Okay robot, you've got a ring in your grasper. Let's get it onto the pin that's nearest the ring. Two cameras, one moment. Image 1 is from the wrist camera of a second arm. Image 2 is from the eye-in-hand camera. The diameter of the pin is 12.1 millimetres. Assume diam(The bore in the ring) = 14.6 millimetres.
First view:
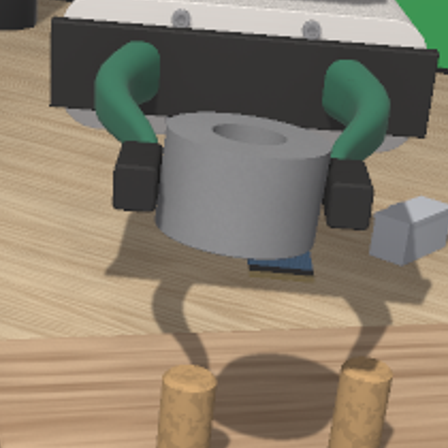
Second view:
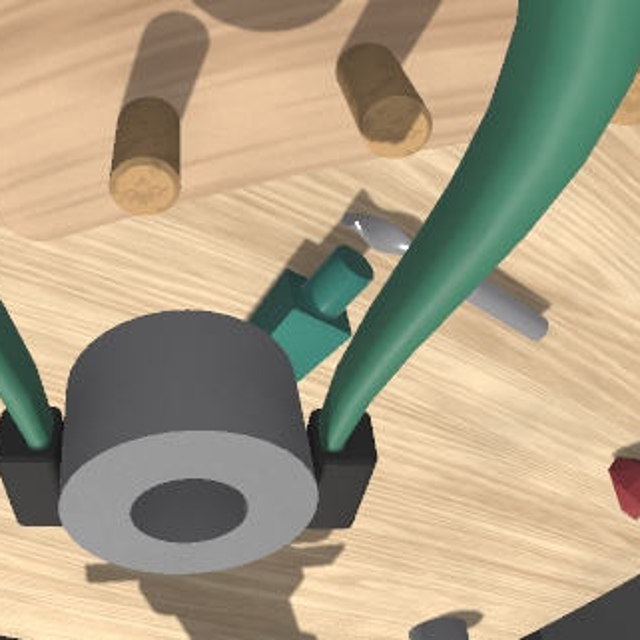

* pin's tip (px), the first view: (190, 374)
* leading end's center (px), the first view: (234, 231)
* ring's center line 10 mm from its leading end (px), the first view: (242, 182)
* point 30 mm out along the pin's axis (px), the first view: (203, 247)
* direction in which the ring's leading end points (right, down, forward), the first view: [-0.14, 0.90, 0.42]
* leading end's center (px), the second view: (181, 394)
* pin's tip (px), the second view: (144, 190)
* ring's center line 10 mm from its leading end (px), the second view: (185, 451)
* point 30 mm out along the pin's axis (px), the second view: (138, 309)
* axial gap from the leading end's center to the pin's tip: 38 mm
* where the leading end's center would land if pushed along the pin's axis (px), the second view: (179, 234)
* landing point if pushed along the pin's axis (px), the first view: (215, 397)
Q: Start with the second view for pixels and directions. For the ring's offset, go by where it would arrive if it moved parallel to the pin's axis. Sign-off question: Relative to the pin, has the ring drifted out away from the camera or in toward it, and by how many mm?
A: Out away from the camera, 9 mm
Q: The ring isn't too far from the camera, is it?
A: Yes, it is.
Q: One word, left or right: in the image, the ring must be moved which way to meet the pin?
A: left
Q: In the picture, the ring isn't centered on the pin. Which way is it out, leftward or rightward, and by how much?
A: Rightward, 6 mm
